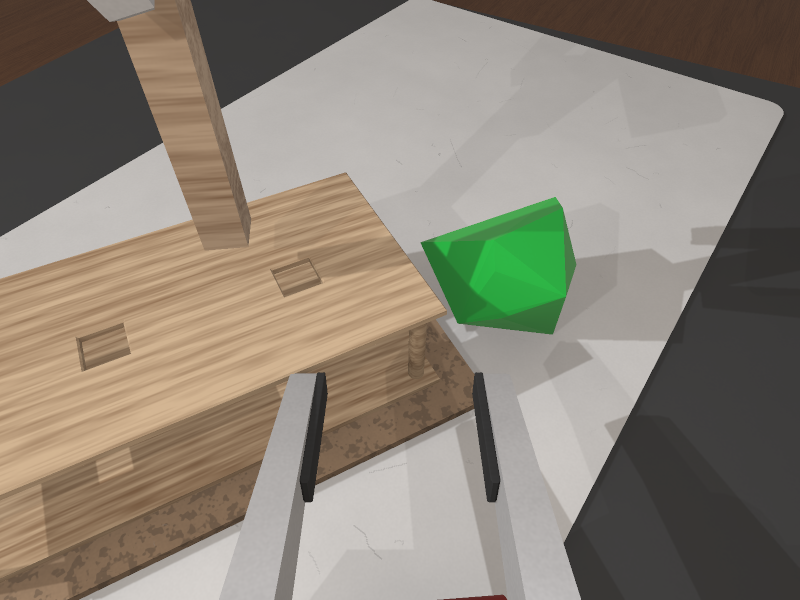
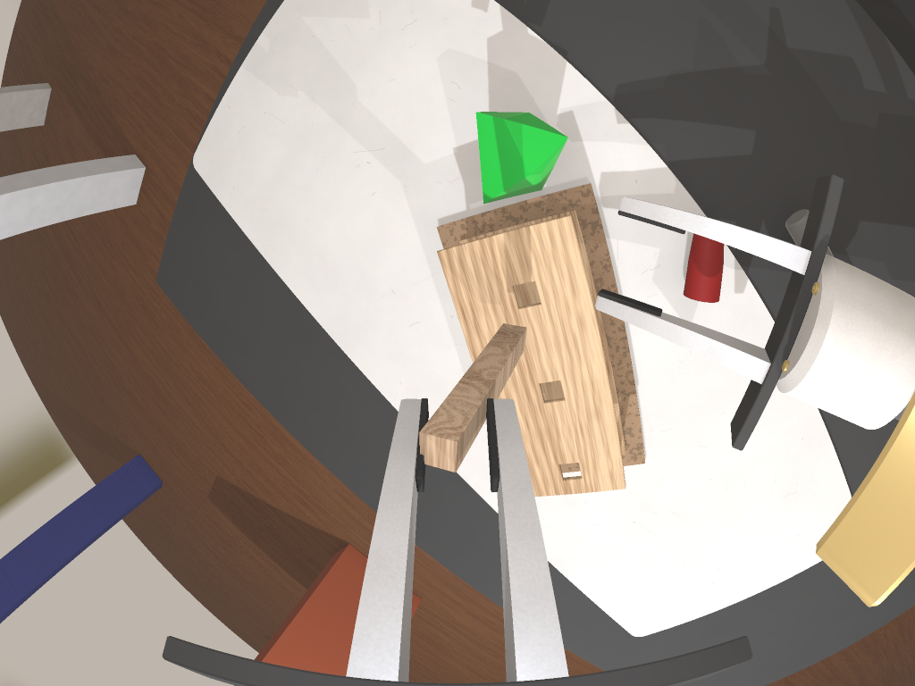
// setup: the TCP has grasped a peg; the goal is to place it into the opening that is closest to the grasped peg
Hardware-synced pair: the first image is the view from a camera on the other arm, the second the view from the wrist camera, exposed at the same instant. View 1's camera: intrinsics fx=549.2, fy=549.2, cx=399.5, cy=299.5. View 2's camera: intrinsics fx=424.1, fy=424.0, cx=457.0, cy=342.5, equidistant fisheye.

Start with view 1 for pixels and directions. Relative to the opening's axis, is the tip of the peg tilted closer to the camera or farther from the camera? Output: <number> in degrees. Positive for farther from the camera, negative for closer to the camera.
-1
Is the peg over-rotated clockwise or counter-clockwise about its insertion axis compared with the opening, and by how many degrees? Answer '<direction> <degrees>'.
clockwise 21
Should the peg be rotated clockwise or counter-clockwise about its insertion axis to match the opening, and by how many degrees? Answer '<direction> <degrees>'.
counter-clockwise 21
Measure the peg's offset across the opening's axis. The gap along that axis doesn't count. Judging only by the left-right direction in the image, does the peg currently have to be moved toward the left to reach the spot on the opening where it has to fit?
No
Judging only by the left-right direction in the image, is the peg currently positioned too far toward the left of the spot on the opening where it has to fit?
Yes
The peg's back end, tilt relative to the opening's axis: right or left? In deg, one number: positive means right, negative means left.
0
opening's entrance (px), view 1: (297, 275)
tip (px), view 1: (228, 234)
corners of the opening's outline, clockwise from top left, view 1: (271, 269), (308, 256), (322, 281), (285, 295)
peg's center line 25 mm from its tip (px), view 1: (200, 149)
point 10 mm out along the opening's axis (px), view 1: (291, 249)
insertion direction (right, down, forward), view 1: [0.00, 0.64, 0.77]
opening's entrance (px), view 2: (526, 295)
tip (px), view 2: (514, 336)
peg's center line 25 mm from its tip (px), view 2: (499, 359)
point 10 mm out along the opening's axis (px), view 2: (522, 301)
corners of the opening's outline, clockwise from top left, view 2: (512, 286), (534, 281), (540, 303), (518, 308)
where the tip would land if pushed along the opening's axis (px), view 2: (520, 324)
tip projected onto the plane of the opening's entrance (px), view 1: (242, 276)
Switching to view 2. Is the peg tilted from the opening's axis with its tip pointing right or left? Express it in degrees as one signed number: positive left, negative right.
-1
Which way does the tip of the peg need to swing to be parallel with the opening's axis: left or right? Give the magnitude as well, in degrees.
1° left
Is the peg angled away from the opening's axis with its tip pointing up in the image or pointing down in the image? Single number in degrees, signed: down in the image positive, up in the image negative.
0
